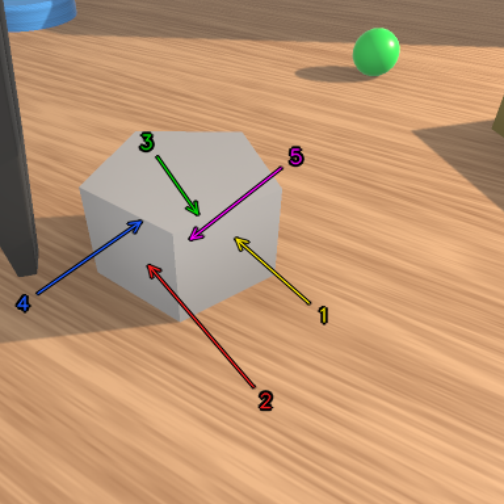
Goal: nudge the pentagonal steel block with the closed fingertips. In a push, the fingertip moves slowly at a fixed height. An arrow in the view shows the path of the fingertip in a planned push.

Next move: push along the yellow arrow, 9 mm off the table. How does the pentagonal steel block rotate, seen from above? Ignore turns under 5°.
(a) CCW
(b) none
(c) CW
a
